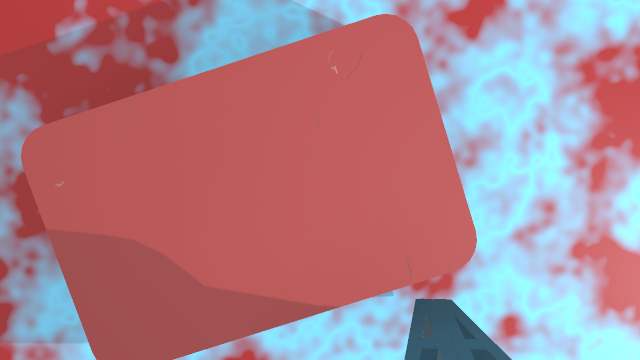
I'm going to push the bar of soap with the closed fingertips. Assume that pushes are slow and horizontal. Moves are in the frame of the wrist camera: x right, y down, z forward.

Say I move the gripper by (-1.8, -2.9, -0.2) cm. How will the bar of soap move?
It slides, and turns counterclockwise by about 15° (seen from above).

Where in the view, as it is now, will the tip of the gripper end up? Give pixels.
(363, 200)

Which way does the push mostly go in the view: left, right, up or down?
up

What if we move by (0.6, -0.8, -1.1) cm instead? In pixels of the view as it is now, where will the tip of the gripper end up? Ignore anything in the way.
(468, 291)
